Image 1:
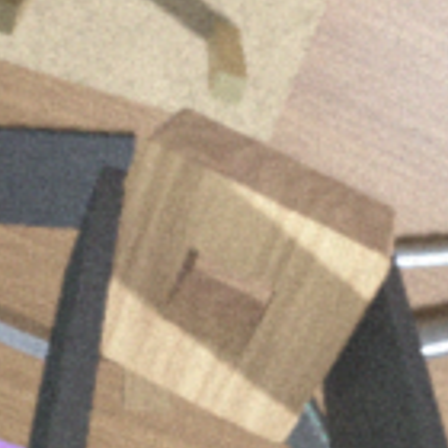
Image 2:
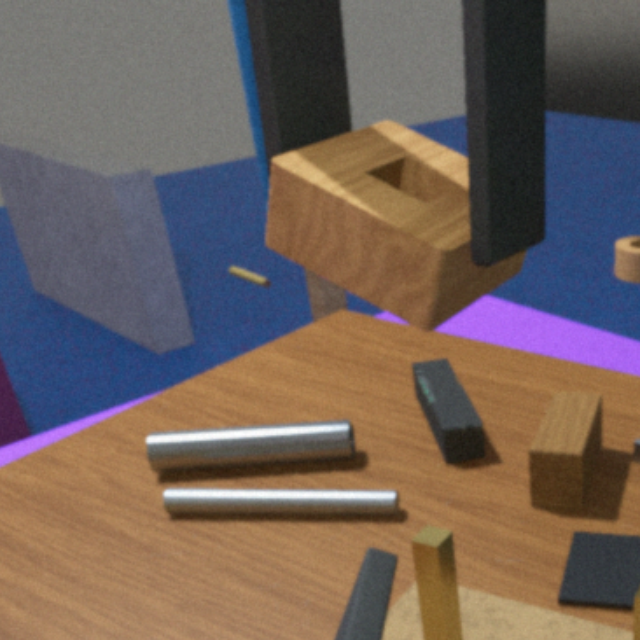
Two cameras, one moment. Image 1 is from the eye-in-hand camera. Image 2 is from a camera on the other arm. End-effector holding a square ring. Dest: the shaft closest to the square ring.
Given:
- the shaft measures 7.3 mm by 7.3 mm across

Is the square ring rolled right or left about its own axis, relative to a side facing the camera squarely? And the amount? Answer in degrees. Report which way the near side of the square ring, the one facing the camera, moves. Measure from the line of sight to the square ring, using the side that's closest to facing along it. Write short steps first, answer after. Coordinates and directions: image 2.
Across its leading end, its midline runs from (323, 218) to (479, 300)
Square to the camera, that would run from (304, 235) to (492, 280)
So it's rolled about 29° left
=> left, 29 deg

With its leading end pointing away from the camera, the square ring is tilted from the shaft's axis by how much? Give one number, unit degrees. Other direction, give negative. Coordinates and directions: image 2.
12

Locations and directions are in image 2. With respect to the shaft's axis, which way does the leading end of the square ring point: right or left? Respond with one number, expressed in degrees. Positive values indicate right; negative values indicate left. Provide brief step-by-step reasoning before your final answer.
Leading end at (400, 258)
10 mm back along its center line: (408, 212)
If it were straight, that would be at (394, 207)
The difference has a component of 13.7 px right
At about 5.2 px/mm, that's 13.7 / 5.2 = 2.6 mm
Its tail end leans asin(2.6 / 10) = 15° that way, so its leading end points left
=> -15

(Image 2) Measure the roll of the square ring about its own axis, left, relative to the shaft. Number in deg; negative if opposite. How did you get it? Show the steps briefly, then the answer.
Across its leading end, its midline runs from (323, 218) to (479, 300)
Matched to the shaft, that would run from (322, 218) to (481, 299)
So it's rolled about 2° left
=> 2

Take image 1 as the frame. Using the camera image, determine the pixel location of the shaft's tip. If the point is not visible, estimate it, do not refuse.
(228, 88)

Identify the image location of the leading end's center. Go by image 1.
(245, 253)

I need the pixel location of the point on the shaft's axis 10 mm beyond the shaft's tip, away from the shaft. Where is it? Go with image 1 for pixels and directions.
(230, 106)

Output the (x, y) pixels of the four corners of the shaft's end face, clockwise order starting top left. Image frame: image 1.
(219, 70), (248, 80), (237, 106), (209, 97)

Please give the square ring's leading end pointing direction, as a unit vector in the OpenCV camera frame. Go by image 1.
[0.25, -0.29, 0.92]

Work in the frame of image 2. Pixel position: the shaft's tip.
(431, 535)

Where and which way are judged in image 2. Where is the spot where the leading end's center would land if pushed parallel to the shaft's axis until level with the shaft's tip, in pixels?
(431, 535)

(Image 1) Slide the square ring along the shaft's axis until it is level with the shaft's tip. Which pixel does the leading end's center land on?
(228, 88)
